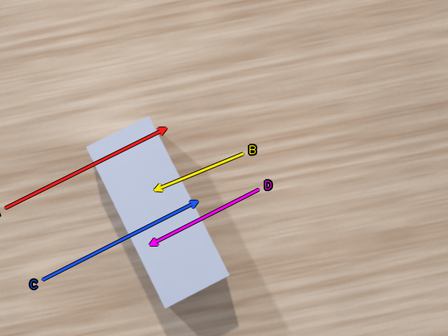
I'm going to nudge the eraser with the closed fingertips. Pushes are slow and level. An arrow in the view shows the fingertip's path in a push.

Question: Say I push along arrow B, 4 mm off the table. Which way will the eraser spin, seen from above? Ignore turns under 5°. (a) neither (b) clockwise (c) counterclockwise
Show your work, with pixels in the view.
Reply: The push goes from (242, 153) to (155, 189).
In the view, it goes mostly left.
The center of mass is at (156, 210).
The push's line passes above the center of mass.
Pushing left, above the center of mass, turns it counterclockwise.
Answer: c
